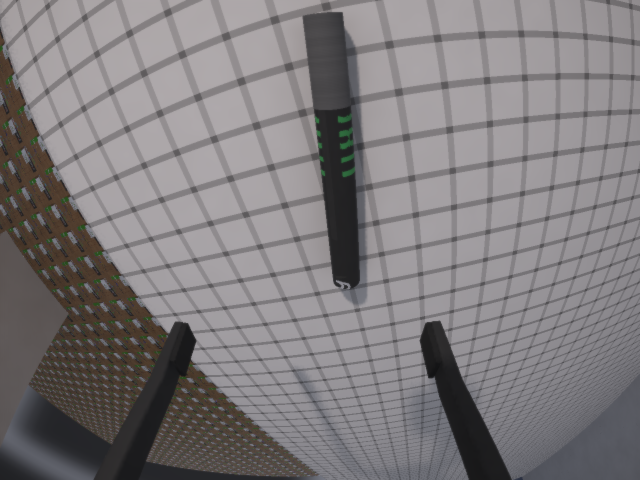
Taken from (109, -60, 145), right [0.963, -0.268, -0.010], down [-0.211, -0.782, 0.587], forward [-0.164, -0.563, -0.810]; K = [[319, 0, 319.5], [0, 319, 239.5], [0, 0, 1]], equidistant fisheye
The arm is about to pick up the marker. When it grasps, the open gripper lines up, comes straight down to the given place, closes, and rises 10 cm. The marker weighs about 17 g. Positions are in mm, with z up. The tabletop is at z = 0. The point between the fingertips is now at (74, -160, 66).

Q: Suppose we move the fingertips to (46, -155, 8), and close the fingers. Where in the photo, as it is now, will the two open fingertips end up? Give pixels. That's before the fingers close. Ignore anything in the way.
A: (179, 253) and (346, 251)

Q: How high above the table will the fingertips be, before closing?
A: 8 mm

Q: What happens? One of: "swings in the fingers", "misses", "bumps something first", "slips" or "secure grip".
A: bumps something first
